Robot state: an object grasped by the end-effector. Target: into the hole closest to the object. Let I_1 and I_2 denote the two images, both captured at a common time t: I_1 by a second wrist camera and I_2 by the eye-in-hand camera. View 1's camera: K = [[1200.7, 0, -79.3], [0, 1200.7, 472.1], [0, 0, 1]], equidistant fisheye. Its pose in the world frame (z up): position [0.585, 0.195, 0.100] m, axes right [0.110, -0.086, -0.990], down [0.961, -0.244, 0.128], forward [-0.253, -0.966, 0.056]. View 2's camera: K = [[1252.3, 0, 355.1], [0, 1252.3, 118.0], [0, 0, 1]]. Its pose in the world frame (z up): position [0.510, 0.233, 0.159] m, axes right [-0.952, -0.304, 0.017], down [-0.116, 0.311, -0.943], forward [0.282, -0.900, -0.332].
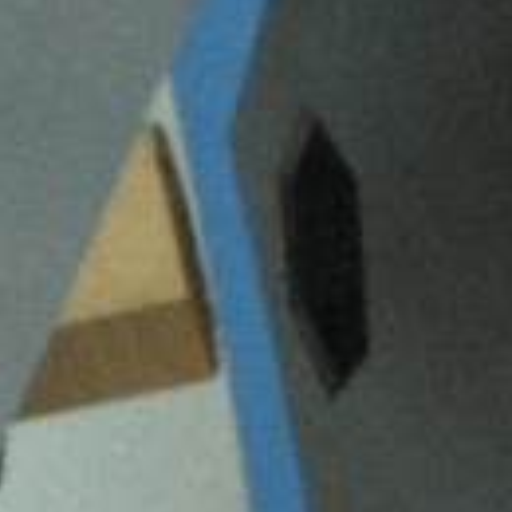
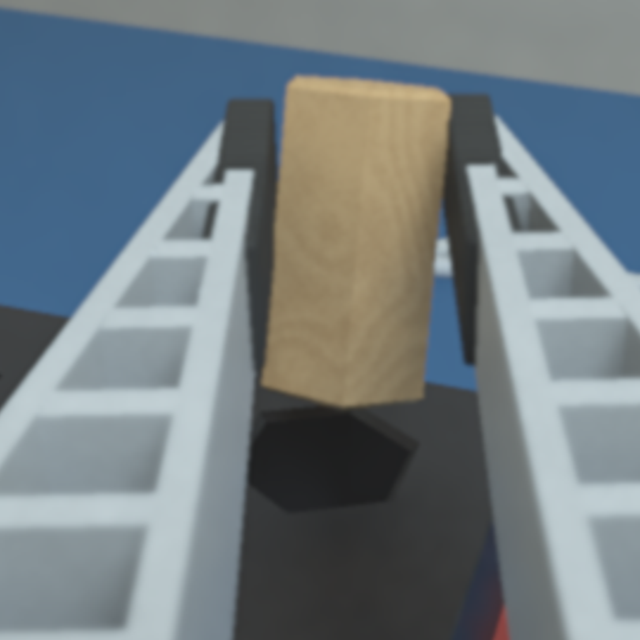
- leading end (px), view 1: [193, 244]
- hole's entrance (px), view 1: [319, 253]
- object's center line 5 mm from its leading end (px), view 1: [130, 259]
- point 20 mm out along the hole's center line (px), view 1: [61, 282]
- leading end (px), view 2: [341, 384]
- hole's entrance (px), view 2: [322, 453]
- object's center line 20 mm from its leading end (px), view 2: [356, 213]
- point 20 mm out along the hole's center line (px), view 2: [324, 302]
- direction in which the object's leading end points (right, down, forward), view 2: [-0.09, 0.99, 0.08]
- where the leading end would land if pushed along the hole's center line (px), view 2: [340, 454]
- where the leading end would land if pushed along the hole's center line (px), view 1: [312, 232]
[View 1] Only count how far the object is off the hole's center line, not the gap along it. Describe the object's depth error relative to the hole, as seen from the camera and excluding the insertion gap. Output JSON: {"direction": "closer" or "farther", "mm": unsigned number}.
{"direction": "farther", "mm": 1.3}
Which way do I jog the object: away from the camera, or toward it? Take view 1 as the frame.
toward
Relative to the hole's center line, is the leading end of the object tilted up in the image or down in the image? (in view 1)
up
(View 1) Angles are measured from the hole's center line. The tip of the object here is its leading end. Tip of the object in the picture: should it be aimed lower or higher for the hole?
lower
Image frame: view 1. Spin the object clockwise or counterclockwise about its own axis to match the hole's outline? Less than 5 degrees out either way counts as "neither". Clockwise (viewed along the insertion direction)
clockwise
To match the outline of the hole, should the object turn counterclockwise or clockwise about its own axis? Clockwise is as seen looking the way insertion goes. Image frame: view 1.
clockwise
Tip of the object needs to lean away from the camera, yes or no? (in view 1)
Yes
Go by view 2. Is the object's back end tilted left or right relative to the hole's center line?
right
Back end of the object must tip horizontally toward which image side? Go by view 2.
Left
